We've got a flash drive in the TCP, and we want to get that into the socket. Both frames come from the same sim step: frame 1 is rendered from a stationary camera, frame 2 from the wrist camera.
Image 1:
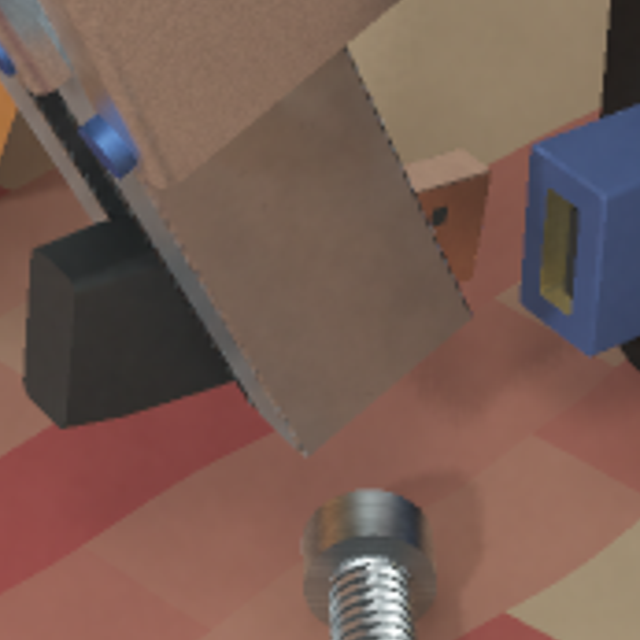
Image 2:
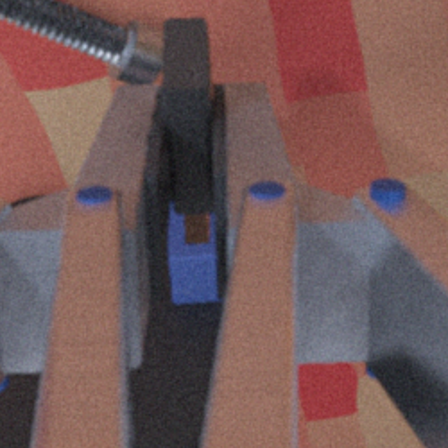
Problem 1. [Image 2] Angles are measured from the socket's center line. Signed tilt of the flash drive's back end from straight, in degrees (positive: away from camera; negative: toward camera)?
-5.2°
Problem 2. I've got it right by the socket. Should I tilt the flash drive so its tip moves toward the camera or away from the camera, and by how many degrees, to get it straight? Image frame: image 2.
Tip toward the camera, 5.2°
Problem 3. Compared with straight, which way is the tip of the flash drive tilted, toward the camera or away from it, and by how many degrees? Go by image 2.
Away from the camera, 5.2°
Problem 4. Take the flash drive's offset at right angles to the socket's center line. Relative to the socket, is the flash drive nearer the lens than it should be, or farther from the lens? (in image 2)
Nearer
